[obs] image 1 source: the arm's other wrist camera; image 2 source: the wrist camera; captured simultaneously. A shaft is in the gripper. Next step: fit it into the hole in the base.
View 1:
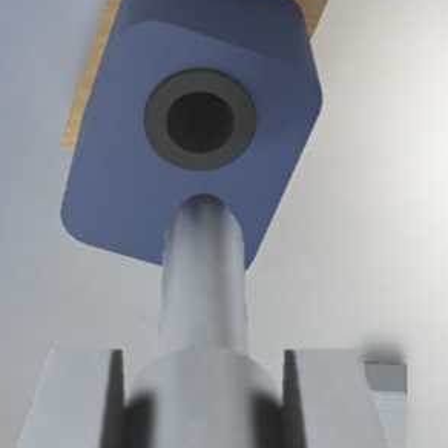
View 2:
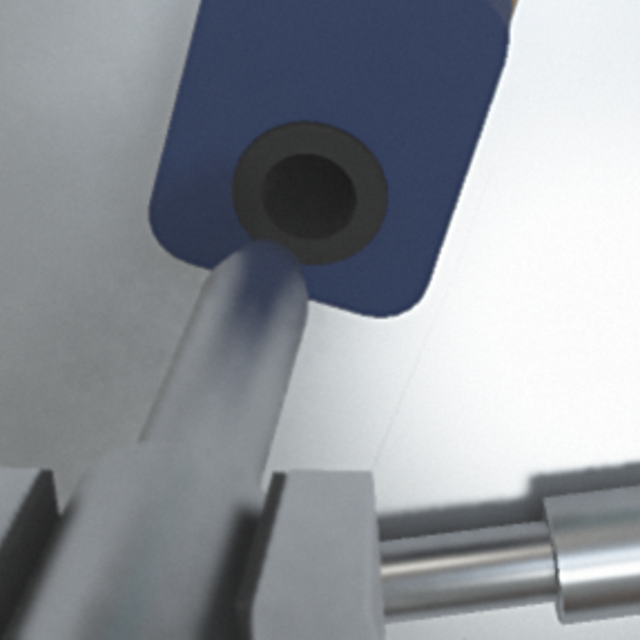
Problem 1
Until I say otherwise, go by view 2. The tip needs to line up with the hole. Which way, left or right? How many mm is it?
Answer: 2.3 mm right
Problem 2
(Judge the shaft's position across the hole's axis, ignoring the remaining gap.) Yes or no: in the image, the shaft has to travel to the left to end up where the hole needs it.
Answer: No
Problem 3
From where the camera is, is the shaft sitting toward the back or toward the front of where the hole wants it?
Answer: front
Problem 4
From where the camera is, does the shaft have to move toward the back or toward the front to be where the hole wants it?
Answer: back
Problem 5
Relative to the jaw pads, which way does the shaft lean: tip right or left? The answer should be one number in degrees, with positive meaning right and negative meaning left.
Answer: 0.0
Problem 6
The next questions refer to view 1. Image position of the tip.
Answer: [203, 214]
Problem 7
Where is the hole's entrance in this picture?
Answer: [200, 122]
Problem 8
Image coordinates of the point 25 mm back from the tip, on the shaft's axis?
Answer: [203, 292]
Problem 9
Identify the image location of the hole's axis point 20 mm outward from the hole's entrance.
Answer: [199, 168]
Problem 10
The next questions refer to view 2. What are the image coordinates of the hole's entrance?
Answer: [308, 197]
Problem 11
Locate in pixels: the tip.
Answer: [266, 271]
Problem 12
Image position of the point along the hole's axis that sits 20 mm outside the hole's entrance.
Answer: [287, 260]
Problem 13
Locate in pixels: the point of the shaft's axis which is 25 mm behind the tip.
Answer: [229, 376]
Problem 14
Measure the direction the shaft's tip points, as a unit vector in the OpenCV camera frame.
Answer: [0.08, -0.36, 0.93]
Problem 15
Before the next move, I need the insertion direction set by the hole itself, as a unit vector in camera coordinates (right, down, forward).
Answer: [0.08, -0.36, 0.93]
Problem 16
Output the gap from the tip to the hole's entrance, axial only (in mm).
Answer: 30.6
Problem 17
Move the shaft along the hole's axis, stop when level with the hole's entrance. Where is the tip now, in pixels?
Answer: [301, 172]
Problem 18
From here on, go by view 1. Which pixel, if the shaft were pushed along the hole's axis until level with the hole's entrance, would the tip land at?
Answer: [203, 140]
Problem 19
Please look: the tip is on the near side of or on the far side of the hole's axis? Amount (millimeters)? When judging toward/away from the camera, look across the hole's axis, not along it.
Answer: 4.2 mm to the far side
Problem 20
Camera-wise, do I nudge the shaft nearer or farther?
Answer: nearer
